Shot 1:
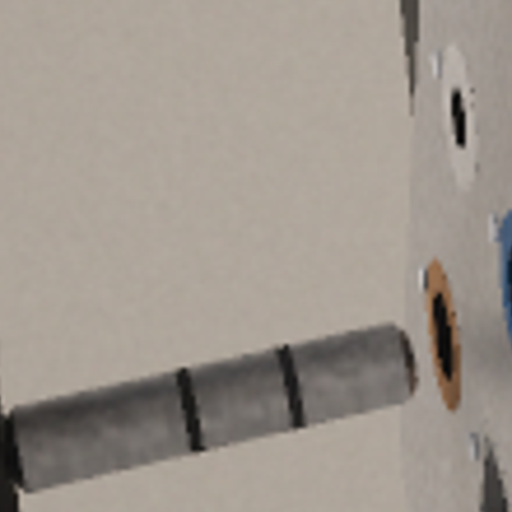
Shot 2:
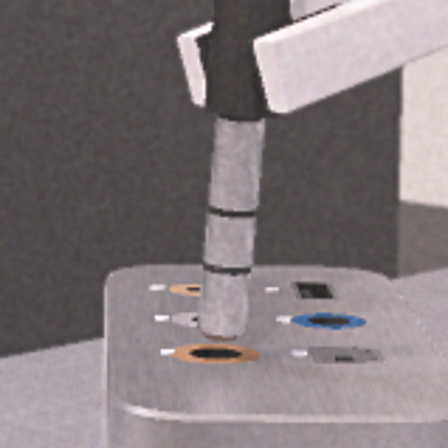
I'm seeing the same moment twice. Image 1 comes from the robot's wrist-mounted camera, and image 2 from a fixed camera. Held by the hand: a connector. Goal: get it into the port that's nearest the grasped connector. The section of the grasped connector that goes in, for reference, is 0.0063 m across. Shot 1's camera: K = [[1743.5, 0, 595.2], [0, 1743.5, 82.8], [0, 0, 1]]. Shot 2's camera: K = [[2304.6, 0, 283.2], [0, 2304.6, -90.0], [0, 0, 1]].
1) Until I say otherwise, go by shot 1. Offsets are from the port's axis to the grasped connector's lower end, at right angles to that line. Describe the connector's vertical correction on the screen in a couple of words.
Move it up

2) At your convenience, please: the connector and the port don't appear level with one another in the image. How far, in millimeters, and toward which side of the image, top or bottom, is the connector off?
Toward the bottom, 1.5 mm

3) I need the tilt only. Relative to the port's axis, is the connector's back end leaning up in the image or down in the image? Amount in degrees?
5° down

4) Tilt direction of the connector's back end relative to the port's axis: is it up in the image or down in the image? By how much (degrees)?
5° down

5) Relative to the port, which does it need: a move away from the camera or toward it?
toward

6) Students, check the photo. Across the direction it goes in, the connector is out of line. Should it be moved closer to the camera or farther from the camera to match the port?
Closer
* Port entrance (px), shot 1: (443, 335)
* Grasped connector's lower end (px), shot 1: (410, 359)
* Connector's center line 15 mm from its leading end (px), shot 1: (215, 404)
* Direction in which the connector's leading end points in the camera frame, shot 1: [0.94, -0.18, 0.29]
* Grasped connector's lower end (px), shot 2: (220, 336)
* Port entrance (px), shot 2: (215, 353)
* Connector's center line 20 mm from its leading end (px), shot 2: (234, 186)
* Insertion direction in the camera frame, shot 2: [-0.03, 1.00, 0.03]
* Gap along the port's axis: 2.7 mm
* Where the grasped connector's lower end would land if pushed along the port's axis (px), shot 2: (219, 356)
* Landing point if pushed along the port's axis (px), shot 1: (443, 354)

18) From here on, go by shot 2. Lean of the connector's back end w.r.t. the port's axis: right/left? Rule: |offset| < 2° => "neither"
Right

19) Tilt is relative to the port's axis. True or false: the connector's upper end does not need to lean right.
true

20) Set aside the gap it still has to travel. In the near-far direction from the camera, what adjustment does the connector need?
Move it farther from the camera.

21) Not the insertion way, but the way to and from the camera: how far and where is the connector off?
1.7 mm too close to the camera
